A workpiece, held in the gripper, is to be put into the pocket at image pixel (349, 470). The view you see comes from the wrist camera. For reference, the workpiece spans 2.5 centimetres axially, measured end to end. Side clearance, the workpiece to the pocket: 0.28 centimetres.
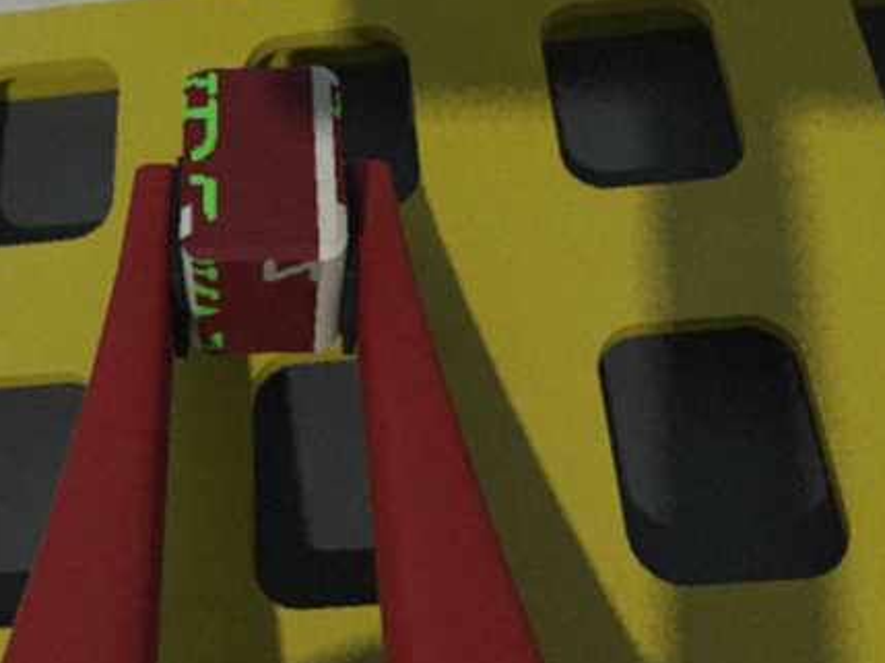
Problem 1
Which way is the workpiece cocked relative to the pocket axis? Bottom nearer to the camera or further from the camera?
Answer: Further
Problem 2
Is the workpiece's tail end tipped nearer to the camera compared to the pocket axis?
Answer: Yes
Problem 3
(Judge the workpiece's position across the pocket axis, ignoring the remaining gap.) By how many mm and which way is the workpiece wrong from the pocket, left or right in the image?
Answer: 1.2 mm left
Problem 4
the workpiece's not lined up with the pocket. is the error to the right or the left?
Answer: to the left
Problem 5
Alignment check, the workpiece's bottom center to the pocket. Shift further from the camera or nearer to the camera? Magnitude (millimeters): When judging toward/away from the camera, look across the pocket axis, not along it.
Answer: 22.4 mm nearer
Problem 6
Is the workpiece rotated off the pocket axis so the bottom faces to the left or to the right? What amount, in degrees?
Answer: 8 degrees left
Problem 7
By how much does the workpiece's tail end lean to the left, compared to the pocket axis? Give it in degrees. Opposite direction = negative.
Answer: -8
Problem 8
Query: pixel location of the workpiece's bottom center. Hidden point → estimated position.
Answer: (263, 264)
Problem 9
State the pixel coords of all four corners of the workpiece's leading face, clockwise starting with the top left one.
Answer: (202, 187), (322, 185), (329, 347), (201, 349)
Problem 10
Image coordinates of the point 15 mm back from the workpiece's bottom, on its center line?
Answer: (263, 203)
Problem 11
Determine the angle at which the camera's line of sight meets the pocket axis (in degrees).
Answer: 20
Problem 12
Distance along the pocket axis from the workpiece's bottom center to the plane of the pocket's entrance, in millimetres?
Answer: 6.5 mm
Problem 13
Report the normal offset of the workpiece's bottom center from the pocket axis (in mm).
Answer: 22.4
